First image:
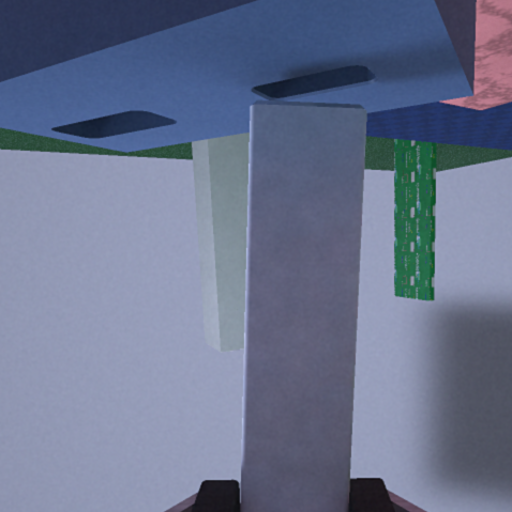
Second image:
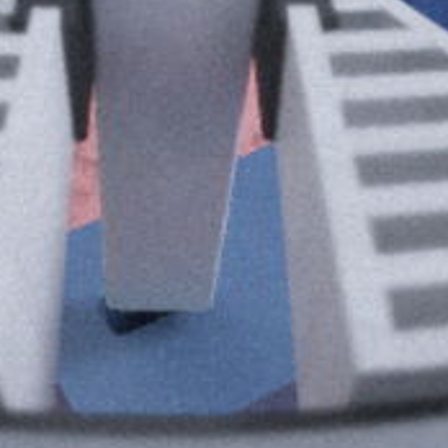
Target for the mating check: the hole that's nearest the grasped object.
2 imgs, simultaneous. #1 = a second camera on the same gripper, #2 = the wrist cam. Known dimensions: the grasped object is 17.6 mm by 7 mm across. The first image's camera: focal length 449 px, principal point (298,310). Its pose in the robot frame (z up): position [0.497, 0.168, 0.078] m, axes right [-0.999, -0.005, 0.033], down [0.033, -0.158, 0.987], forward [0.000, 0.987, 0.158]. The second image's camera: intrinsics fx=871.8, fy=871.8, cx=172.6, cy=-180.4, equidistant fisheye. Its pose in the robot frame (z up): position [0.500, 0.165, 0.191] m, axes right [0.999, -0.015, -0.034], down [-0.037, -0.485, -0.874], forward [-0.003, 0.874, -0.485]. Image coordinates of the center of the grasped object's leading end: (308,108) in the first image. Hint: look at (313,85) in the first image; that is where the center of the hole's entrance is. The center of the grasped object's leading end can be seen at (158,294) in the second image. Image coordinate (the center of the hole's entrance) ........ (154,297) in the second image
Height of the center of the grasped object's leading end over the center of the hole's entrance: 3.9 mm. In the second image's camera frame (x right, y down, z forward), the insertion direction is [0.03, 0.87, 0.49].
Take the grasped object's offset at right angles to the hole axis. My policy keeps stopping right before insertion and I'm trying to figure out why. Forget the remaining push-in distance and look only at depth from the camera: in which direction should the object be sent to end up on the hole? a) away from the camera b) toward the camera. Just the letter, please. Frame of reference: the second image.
a
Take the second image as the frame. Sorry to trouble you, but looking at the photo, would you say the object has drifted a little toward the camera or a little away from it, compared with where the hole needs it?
toward
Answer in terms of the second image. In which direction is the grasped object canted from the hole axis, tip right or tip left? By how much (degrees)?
Left, 3.5°
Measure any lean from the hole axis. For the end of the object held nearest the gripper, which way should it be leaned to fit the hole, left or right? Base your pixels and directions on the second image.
left
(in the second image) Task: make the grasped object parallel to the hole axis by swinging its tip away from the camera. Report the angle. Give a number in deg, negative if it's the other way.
-4.6
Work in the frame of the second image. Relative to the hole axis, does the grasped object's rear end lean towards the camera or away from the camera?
Towards
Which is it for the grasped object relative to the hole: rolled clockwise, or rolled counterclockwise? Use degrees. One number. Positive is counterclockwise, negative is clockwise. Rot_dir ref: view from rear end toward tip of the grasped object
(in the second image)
-27.9
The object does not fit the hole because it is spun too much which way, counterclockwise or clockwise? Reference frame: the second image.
clockwise
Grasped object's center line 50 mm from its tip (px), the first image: (297,422)
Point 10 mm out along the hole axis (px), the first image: (314,151)
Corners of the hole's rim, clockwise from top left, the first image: (248,88), (361,64), (378,81), (274,101)
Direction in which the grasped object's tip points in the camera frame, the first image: [0.04, -1.00, -0.08]
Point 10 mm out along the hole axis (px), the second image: (151,268)
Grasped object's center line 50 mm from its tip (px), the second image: (168,122)
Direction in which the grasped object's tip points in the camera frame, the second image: [-0.04, 0.84, 0.55]
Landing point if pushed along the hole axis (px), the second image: (160,305)
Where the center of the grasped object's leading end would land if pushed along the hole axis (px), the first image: (307,81)
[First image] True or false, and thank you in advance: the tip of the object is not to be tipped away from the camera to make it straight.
True
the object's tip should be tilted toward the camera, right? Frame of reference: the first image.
yes
